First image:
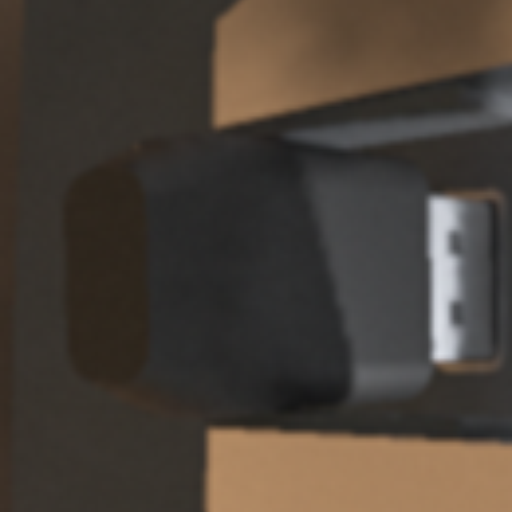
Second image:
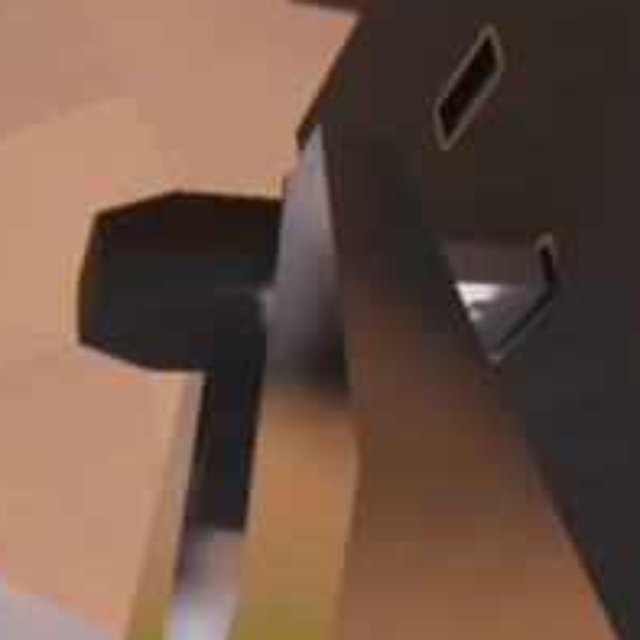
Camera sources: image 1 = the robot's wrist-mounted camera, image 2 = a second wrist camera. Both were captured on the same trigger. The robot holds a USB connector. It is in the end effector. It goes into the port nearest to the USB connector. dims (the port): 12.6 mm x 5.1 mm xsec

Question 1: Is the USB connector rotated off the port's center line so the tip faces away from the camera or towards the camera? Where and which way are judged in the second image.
Towards
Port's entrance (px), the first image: (470, 280)
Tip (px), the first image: (468, 280)
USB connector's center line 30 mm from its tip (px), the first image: (212, 276)
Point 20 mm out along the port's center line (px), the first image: (314, 259)
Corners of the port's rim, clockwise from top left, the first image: (443, 203), (498, 199), (497, 361), (441, 361)
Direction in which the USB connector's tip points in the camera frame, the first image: [0.70, -0.05, 0.71]
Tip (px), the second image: (516, 301)
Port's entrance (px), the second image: (520, 300)
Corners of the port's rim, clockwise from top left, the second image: (548, 240), (561, 289), (494, 357), (483, 310)
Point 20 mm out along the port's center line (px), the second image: (321, 282)
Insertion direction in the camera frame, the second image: [0.91, 0.10, 0.40]
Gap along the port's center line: 1 mm
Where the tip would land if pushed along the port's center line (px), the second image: (521, 302)
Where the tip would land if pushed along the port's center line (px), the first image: (472, 280)
